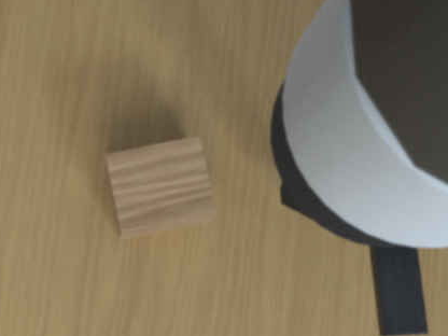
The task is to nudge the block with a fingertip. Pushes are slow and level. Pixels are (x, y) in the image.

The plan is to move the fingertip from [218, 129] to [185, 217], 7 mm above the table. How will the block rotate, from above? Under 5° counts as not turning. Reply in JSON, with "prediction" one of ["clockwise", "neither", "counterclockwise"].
{"prediction": "clockwise"}
